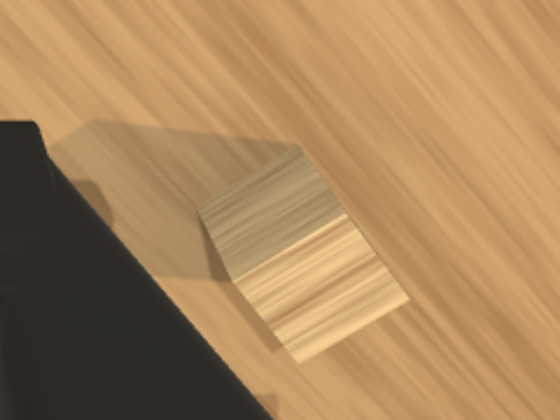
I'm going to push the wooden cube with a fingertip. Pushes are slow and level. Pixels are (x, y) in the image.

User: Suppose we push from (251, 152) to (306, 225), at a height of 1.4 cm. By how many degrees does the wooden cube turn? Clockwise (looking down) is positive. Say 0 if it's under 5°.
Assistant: 37
